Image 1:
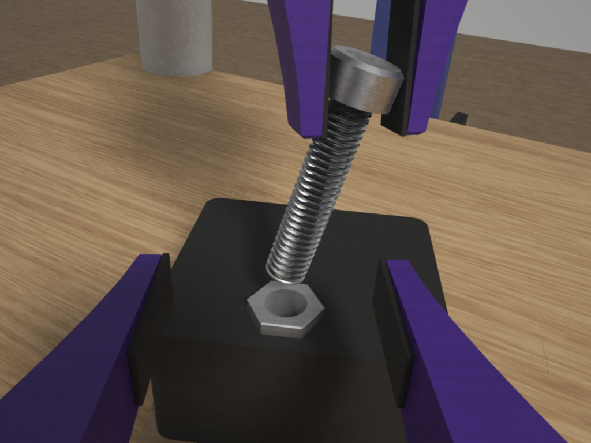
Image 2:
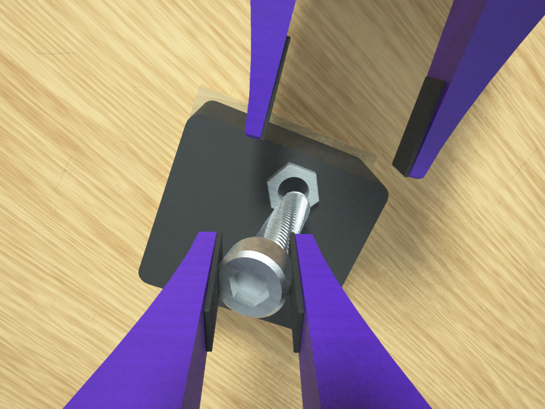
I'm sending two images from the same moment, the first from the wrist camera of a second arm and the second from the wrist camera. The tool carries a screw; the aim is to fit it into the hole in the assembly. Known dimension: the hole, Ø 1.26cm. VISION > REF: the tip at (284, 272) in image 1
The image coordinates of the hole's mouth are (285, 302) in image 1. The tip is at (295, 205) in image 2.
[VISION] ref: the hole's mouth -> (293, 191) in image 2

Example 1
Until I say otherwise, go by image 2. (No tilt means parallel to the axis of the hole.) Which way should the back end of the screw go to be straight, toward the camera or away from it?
Away from the camera, by 5.6°.
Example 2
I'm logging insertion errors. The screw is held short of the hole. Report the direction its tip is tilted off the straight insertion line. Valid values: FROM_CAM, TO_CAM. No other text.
FROM_CAM
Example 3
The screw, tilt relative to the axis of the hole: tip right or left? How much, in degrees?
Right, 14.1 deg
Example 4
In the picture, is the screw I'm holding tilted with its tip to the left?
No
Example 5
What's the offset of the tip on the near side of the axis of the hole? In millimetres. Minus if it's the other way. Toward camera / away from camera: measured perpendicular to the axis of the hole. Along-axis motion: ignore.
-2.4
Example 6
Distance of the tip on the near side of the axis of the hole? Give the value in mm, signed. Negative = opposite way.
-2.4
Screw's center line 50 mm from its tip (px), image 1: (348, 109)
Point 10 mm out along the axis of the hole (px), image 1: (287, 275)
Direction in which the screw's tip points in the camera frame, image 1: [-0.31, 0.83, 0.46]
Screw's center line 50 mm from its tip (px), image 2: (262, 264)
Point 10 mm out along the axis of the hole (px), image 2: (295, 200)
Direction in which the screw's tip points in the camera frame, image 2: [0.23, -0.31, 0.92]
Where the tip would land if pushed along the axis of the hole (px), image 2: (293, 197)
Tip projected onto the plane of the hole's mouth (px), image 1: (283, 297)
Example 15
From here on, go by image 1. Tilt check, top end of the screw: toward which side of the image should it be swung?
Left
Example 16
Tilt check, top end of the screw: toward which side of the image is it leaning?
Right
